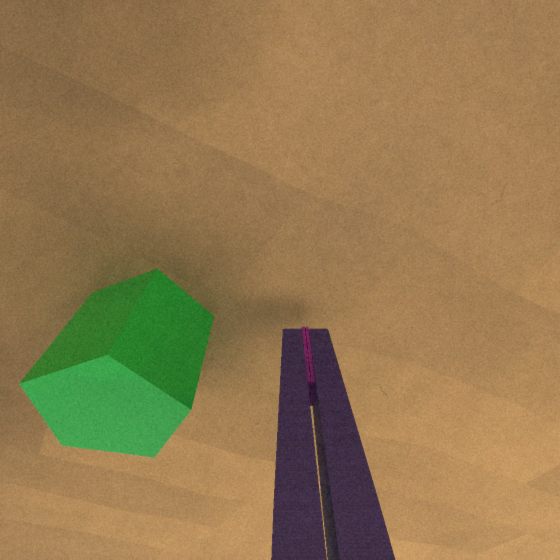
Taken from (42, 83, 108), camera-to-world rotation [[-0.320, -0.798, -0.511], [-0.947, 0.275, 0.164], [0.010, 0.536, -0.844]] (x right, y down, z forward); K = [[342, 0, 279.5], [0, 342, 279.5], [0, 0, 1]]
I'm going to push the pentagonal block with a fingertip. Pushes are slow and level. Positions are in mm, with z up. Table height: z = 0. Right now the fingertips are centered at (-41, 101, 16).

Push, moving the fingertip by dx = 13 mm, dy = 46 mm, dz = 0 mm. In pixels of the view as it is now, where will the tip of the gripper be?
(172, 343)

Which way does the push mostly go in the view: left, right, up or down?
left

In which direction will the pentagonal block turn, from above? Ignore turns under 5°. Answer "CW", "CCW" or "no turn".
no turn
